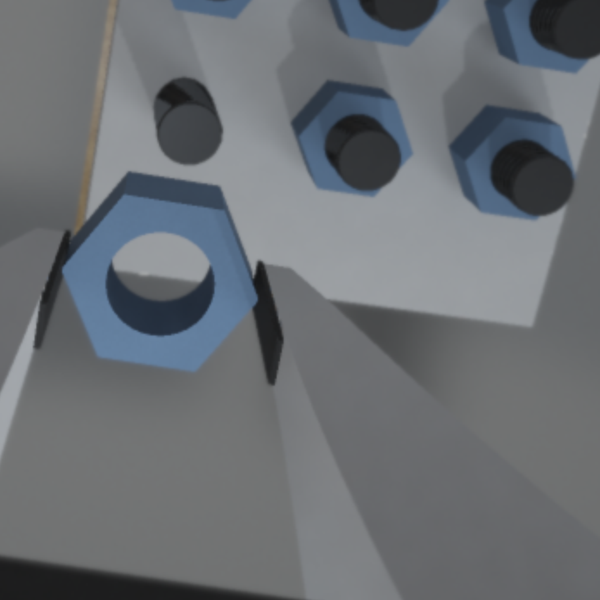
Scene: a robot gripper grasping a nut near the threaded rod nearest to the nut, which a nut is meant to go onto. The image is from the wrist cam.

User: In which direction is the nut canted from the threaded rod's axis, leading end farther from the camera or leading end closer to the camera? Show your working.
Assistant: Leading end at (161, 253)
10 mm back along its center line: (160, 271)
If it were straight, that would be at (163, 274)
The difference has a component of 3.1 px closer to the camera
At about 4.82 px/mm, that's 3.1 / 4.82 = 0.6 mm
Its back end leans asin(0.6 / 10) = 3° that way, so its leading end points farther from the camera
Final answer: Farther
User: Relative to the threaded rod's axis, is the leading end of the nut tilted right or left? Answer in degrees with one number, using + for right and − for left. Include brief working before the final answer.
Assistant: Leading end at (161, 253)
10 mm back along its center line: (160, 271)
If it were straight, that would be at (163, 274)
The difference has a component of 1.9 px left
At about 5.21 px/mm, that's 1.9 / 5.21 = 0.4 mm
Its back end leans asin(0.4 / 10) = 2° that way, so its leading end points right
Final answer: 2
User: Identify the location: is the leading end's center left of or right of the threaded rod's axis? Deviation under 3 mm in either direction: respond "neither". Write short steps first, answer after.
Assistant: Leading end at (161, 253), threaded rod at (190, 134)
Gap along the axis ≈ 86.5 mm
Pushed straight on, it lands at (151, 136)
Its miss has a component of 38.4 px left
Scale that way ≈ 3.44 px/mm
Offset = 38.4 / 3.44 = 11.2 mm
Final answer: Left
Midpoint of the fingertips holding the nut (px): (161, 264)
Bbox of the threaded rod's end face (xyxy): [159, 104, 220, 164]
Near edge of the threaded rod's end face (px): (185, 104)
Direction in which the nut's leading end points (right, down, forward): [0.00, -0.19, 0.98]
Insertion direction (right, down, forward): [-0.05, -0.25, 0.97]
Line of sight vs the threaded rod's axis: 16°
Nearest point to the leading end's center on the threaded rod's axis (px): (216, 250)
